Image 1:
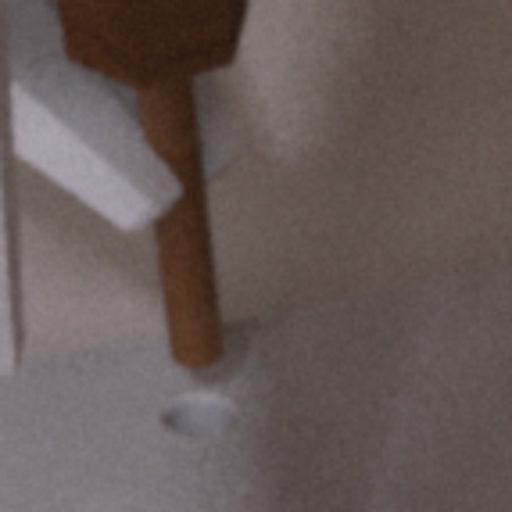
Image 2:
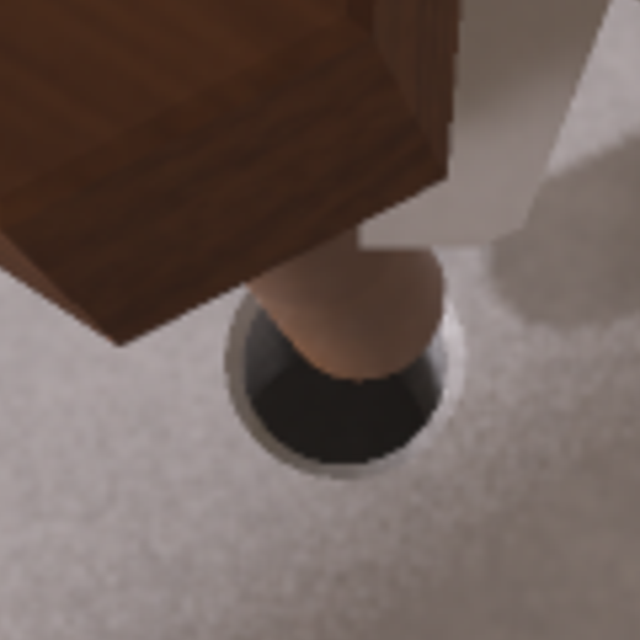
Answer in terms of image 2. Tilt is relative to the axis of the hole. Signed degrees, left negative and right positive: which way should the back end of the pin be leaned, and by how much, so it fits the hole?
+10°

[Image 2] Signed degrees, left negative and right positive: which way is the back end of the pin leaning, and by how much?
-10°

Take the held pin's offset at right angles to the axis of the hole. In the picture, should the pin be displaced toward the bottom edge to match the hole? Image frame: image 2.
Yes
